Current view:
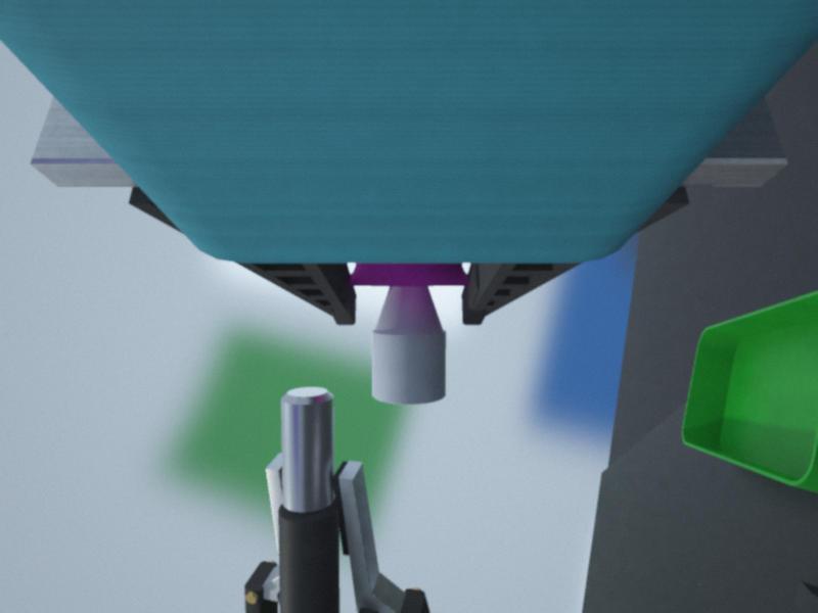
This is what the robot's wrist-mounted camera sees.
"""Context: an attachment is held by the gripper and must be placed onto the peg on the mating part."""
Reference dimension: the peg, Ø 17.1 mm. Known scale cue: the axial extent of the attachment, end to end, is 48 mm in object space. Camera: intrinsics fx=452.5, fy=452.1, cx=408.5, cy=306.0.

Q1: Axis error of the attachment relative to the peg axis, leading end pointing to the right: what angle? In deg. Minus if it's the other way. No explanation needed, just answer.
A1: 0
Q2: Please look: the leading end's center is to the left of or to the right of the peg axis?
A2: Right
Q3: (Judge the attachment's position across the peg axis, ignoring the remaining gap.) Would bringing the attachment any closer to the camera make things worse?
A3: Yes
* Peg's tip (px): (307, 391)
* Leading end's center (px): (409, 395)
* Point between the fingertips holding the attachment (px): (409, 309)
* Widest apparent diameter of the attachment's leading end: 73 px
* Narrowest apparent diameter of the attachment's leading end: 19 px
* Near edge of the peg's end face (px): (305, 396)
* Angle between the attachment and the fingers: 67°
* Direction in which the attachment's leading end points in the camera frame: [0.00, 1.00, 0.06]
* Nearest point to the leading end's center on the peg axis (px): (307, 389)
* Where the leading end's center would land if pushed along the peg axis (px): (409, 397)
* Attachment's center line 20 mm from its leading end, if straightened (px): (409, 332)
